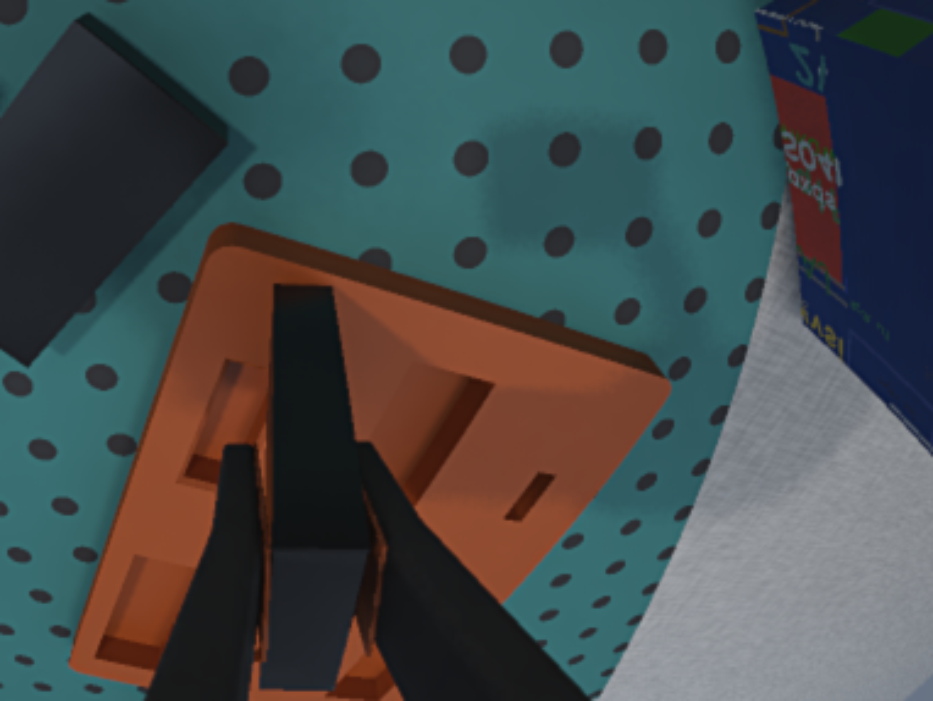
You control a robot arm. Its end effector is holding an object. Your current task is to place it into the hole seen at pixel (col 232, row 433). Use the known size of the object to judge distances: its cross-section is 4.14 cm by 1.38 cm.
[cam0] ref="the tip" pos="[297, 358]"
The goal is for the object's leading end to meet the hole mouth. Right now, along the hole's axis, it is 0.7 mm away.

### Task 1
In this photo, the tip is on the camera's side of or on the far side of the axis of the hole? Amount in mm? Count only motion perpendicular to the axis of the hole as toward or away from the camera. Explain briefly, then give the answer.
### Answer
Tip at [297, 358], hole at [232, 433]
Gap along the axis ≈ 0.7 mm
Pushed straight in, it lands at [297, 356]
Its miss has a component of 73.2 px towards the camera
Scale that way ≈ 3.07 px/mm
Offset = 73.2 / 3.07 = 23.8 mm
Final answer: 23.8 mm to the camera's side
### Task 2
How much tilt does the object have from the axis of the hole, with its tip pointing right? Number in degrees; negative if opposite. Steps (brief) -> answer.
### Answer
Tip at [297, 358]
50 mm back along its center line: [303, 506]
If it were straight, that would be at [315, 508]
The difference has a component of 11.7 px left
At about 5.32 px/mm, that's 11.7 / 5.32 = 2.2 mm
Its rear end leans asin(2.2 / 50) = 3° that way, so its tip points right
Final answer: 3
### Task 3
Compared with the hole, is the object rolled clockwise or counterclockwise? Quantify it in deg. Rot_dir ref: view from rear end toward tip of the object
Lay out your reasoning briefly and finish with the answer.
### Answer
Across its tip, its midline runs from [269, 357] to [325, 359]
Matched to the hole, that would run from [271, 350] to [323, 366]
So it's rolled about 18° counterclockwise
Final answer: 18° counterclockwise
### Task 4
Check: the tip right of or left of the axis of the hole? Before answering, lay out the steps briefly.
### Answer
Tip at [297, 358], hole at [232, 433]
Gap along the axis ≈ 0.7 mm
Pushed straight in, it lands at [297, 356]
Its miss has a component of 68.7 px right
Scale that way ≈ 3.91 px/mm
Offset = 68.7 / 3.91 = 17.6 mm
Final answer: right
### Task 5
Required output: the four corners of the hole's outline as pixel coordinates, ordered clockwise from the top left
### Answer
[230, 364], [287, 379], [233, 492], [182, 480]
